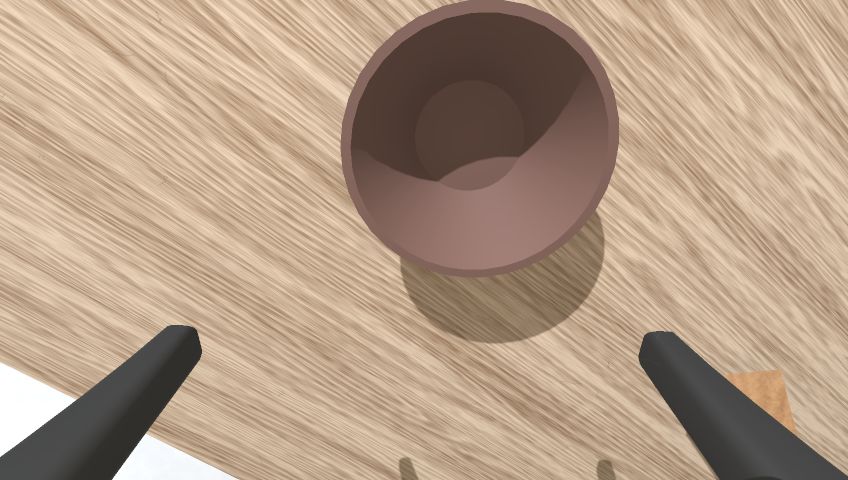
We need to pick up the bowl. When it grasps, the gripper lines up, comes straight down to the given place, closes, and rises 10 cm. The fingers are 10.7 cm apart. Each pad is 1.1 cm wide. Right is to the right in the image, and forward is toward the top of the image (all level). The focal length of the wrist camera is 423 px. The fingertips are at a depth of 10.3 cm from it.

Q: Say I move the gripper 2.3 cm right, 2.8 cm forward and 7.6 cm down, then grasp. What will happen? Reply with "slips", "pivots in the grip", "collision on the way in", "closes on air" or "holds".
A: holds

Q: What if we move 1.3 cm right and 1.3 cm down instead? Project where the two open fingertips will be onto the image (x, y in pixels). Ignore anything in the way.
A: (270, 310) and (665, 315)

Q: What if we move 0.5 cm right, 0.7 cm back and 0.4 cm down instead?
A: (234, 352) and (648, 357)

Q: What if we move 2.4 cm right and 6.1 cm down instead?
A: (343, 236) and (629, 240)

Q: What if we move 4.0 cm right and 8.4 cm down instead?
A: (390, 216) and (643, 219)
